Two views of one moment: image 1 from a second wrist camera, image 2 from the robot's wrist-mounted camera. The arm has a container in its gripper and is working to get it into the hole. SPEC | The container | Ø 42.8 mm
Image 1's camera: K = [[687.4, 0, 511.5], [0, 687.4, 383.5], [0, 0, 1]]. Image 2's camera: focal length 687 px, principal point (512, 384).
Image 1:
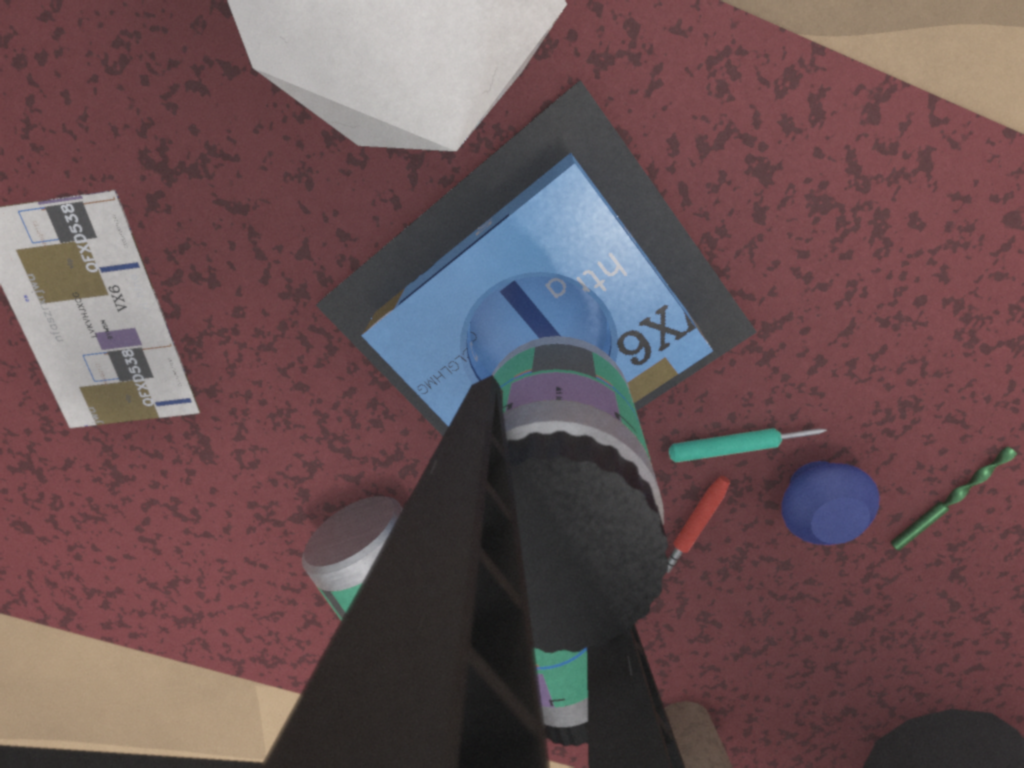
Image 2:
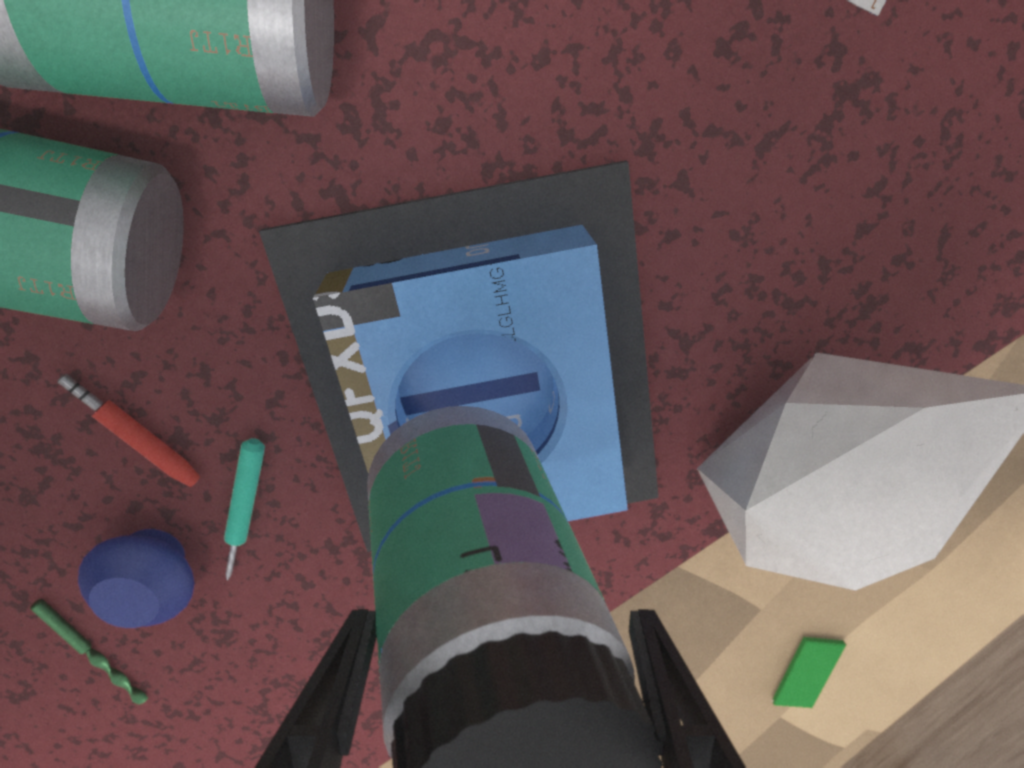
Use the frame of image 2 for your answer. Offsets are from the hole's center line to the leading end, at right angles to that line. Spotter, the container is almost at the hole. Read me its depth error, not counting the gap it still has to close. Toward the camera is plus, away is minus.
-1.9 mm

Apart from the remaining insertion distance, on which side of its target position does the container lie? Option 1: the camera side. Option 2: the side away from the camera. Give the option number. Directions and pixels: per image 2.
2

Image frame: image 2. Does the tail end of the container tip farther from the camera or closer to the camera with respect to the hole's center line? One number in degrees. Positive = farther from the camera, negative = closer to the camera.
2

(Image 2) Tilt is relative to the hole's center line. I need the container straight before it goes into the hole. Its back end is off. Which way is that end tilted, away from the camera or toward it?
Away from the camera.

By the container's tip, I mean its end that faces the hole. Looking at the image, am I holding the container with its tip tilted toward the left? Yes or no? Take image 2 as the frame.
Yes

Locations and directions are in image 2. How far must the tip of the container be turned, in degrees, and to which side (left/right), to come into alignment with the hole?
8 degrees, right

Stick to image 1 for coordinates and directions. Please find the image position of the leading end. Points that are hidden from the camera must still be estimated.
(557, 405)

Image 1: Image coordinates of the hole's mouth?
(538, 348)

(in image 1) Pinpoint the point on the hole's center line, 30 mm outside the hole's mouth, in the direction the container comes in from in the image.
(539, 389)

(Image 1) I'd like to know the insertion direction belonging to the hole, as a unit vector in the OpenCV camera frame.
[0.02, -0.44, 0.90]

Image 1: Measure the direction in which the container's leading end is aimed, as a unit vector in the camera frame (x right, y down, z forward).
[0.07, -0.31, 0.95]

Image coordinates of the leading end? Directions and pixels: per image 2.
(453, 476)

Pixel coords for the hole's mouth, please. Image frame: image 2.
(478, 413)

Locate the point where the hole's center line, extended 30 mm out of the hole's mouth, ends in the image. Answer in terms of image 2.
(482, 470)

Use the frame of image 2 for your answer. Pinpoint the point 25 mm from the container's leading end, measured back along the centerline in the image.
(470, 541)

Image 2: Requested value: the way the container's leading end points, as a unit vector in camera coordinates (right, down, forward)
[-0.22, -0.46, 0.86]

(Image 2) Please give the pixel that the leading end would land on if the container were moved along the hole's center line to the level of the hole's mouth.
(453, 419)

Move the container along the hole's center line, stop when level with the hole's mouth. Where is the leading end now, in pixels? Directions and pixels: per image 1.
(554, 363)
